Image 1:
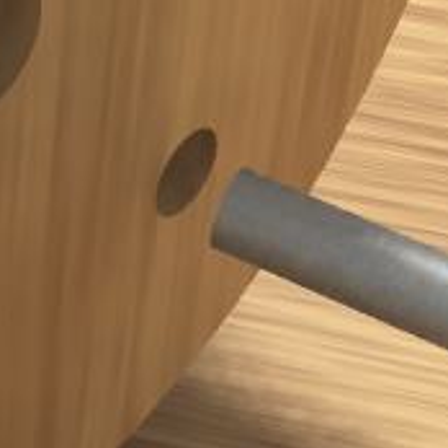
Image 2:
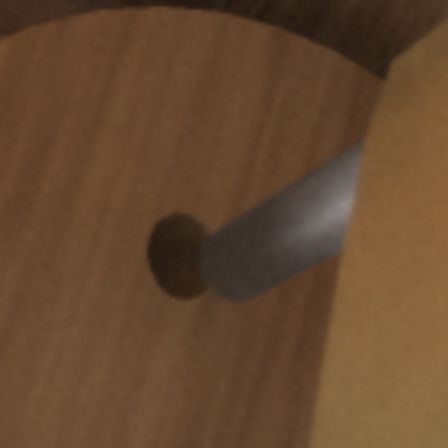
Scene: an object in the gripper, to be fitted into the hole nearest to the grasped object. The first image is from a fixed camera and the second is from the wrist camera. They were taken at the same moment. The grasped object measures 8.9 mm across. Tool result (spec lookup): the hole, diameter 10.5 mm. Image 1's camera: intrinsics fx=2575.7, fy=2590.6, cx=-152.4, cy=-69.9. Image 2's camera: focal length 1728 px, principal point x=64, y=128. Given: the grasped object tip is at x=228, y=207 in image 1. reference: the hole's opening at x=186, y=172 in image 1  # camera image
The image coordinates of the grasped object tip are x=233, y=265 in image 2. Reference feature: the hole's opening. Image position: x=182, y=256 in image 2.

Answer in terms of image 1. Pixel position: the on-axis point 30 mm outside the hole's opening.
x=428, y=312
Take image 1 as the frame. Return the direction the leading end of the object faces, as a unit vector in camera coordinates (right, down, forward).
[-0.86, -0.35, 0.36]
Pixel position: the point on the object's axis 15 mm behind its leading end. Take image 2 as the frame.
x=299, y=226
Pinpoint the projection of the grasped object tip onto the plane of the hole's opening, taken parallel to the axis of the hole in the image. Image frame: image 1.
x=173, y=175
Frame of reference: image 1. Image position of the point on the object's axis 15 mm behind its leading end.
x=364, y=266
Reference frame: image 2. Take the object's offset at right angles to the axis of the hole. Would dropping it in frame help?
No
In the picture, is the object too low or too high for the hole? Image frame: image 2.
It's too low in the picture.
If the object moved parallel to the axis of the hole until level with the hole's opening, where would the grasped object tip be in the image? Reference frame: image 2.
x=194, y=271
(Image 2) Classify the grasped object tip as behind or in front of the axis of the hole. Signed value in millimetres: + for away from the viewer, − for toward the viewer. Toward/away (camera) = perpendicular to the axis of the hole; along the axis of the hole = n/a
1
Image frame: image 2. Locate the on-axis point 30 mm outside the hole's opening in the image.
x=362, y=222
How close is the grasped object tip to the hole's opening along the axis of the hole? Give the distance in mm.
7 mm
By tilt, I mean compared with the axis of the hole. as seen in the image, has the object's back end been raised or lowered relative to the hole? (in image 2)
it's been raised.
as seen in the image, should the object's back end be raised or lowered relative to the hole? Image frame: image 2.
it should be lowered.
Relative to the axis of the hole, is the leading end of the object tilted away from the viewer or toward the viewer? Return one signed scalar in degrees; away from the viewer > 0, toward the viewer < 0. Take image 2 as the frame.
9
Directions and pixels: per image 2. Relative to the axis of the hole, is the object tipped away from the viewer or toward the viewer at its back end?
Toward
